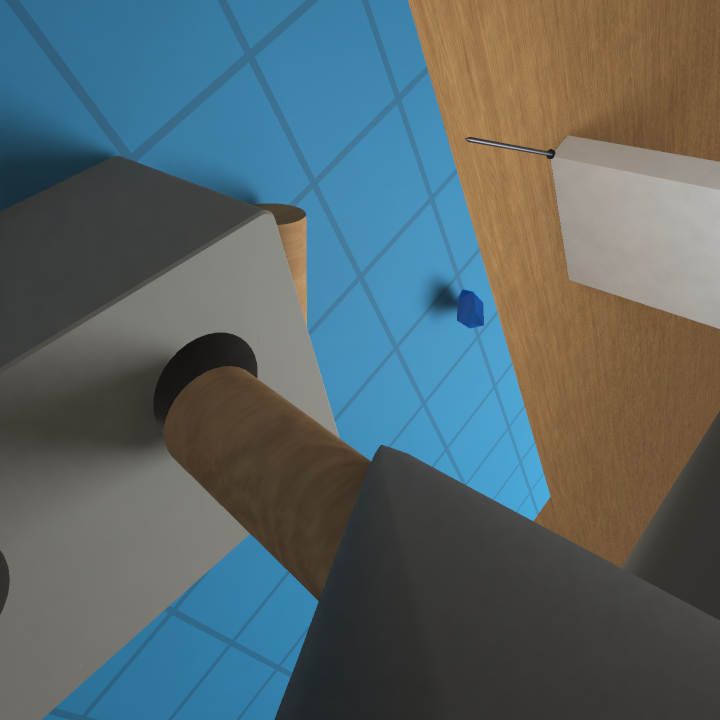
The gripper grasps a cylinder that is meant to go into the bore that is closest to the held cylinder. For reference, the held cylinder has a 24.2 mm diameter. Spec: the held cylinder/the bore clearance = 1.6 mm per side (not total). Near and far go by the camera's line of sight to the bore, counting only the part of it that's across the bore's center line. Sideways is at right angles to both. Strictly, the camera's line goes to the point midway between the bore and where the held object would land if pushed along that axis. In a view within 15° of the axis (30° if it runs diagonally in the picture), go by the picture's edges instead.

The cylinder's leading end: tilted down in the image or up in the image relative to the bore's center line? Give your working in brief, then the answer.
Leading end at [214, 416]
30 mm back along its center line: [301, 490]
If it were straight, that would be at [304, 483]
The difference has a component of 7.0 px down in the image
At about 5.41 px/mm, that's 7.0 / 5.41 = 1.3 mm
Its back end leans asin(1.3 / 30) = 2° that way, so its leading end points up in the image
So: up
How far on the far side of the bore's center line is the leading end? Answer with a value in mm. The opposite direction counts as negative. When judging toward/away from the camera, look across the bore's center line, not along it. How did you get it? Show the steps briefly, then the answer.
Leading end at [214, 416], bore at [208, 389]
Gap along the axis ≈ 7.7 mm
Pushed straight in, it lands at [195, 402]
Its miss has a component of 2.4 px towards the camera
Scale that way ≈ 3.32 px/mm
Offset = 2.4 / 3.32 = 0.7 mm
So: -0.7
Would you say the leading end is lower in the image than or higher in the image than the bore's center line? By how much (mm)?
4.1 mm lower
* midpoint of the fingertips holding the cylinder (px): [364, 526]
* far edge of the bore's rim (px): [242, 414]
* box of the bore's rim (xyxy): [153, 332, 257, 443]
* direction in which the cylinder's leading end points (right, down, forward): [-0.68, -0.41, 0.61]
